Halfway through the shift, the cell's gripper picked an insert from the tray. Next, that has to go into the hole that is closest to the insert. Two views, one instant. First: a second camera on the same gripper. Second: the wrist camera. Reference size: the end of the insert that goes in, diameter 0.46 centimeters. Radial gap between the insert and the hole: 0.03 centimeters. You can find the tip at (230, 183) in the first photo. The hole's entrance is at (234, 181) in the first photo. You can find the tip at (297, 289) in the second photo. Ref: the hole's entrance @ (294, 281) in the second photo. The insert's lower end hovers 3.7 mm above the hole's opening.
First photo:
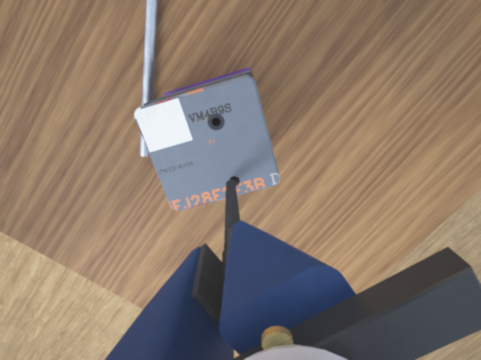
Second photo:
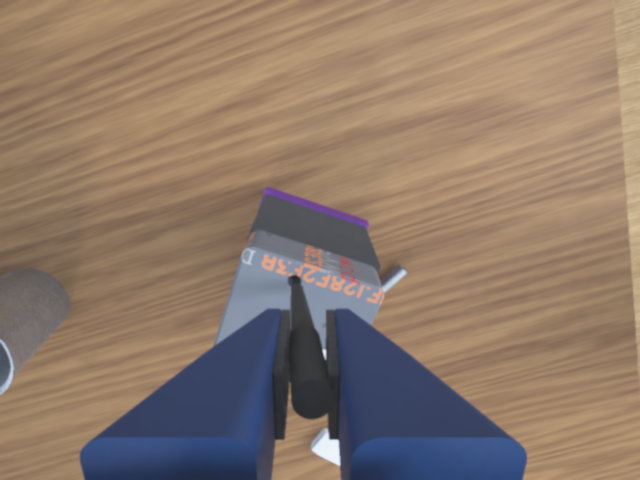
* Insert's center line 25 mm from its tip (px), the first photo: (232, 218)
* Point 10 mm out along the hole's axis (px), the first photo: (234, 189)
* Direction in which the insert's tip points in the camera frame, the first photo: [-0.04, -0.52, 0.86]
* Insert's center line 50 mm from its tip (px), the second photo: (305, 350)
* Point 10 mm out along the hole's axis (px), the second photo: (292, 294)
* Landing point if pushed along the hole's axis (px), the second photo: (297, 284)
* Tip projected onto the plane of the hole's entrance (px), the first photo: (230, 180)
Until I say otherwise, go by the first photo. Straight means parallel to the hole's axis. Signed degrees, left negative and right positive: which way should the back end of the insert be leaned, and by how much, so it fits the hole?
-2.6°
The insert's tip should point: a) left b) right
b
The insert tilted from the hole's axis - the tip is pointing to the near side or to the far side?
Near side
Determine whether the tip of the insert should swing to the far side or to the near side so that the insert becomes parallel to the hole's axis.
Far side
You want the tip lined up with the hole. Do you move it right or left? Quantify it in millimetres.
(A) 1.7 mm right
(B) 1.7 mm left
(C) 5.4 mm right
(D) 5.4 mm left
A
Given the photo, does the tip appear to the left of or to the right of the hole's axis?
Left
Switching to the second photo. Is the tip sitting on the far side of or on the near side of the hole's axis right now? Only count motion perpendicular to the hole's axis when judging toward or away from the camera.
Far side
